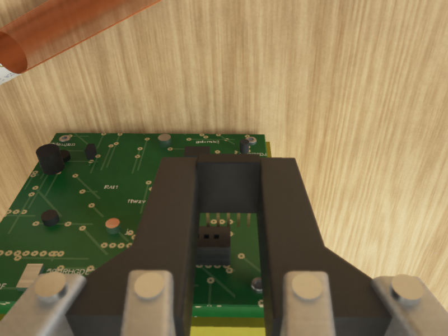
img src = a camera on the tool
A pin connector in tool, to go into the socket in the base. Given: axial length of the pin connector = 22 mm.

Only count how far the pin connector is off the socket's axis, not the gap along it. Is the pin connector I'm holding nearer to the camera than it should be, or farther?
It's farther than it should be.
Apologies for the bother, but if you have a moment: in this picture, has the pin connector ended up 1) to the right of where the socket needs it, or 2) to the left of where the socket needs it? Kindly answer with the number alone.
1
